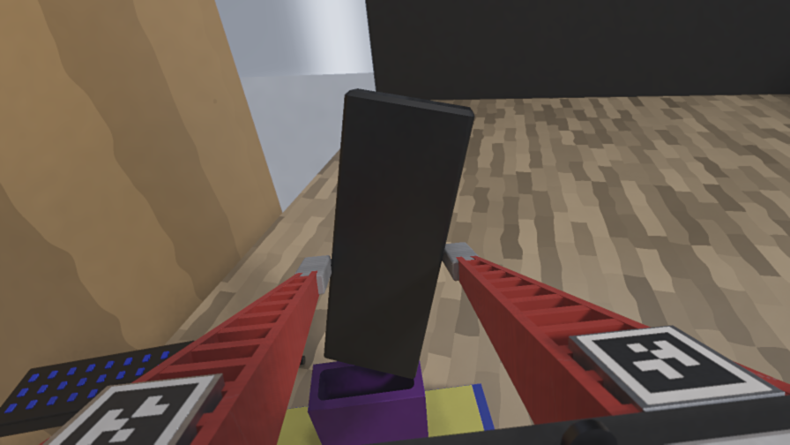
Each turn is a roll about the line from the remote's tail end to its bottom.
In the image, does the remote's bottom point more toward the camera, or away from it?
away
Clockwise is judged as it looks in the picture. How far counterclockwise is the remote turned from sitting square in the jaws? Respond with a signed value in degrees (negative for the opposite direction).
-14
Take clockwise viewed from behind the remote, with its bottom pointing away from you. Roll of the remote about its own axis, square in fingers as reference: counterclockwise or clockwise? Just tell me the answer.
clockwise
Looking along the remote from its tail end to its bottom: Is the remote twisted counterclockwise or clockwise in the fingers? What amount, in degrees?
14° clockwise
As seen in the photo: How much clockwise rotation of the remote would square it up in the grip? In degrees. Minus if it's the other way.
-14
